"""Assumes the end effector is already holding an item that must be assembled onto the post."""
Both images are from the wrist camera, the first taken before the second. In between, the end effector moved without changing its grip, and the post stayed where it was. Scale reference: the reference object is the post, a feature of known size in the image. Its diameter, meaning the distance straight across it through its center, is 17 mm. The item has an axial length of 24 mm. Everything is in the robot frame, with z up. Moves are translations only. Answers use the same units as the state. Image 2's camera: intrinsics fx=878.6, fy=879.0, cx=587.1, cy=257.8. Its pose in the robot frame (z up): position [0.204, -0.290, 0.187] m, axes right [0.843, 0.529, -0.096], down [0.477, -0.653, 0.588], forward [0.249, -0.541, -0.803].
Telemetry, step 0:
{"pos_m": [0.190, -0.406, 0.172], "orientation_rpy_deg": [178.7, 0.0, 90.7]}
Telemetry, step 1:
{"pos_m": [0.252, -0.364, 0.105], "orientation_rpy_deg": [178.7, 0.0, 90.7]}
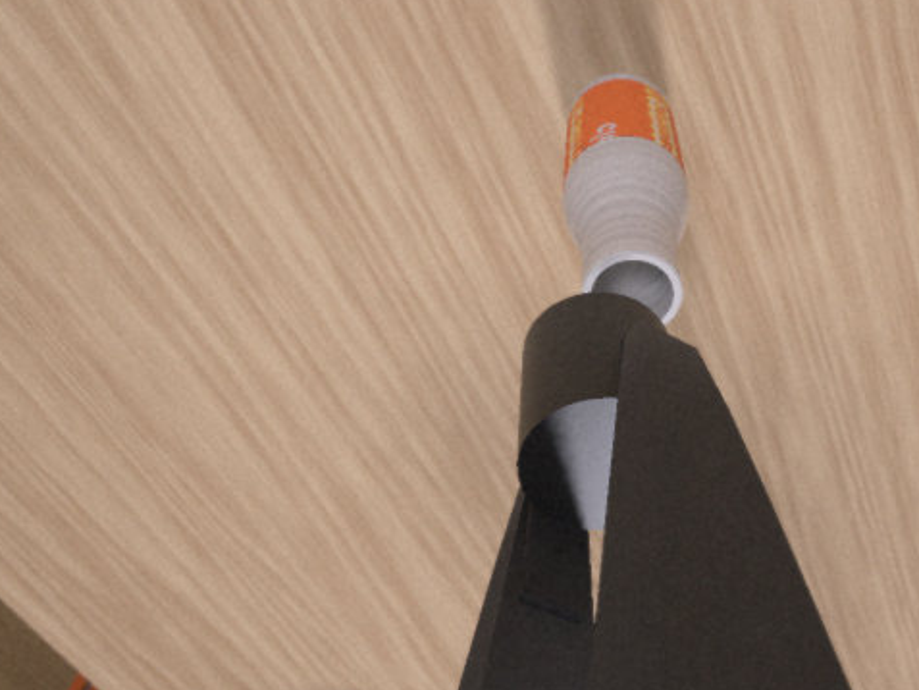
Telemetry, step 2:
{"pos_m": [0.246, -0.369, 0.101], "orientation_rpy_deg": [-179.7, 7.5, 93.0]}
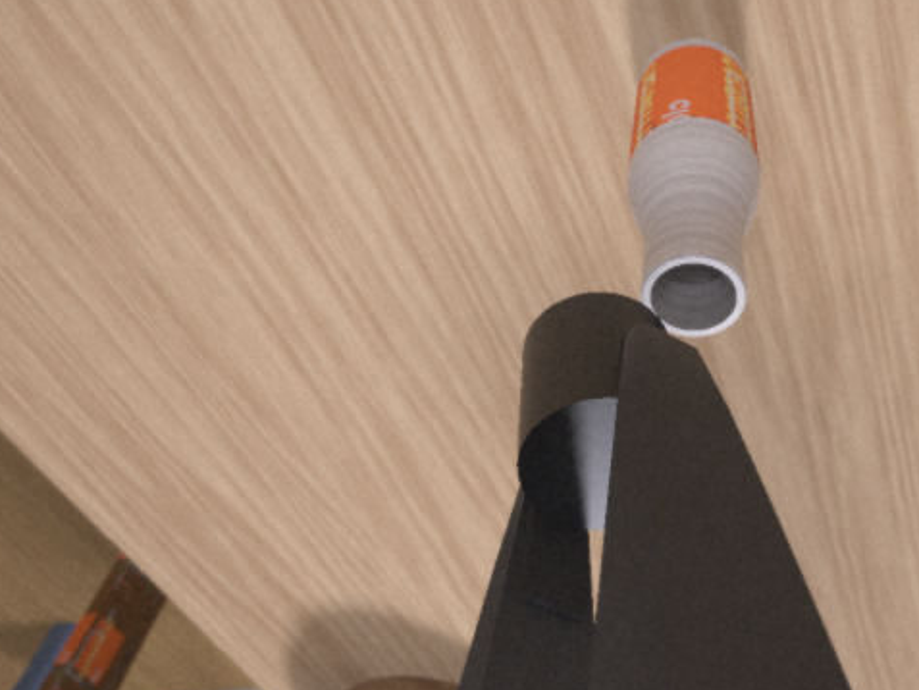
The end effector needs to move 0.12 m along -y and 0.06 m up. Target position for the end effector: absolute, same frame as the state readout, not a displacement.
[0.246, -0.489, 0.161]
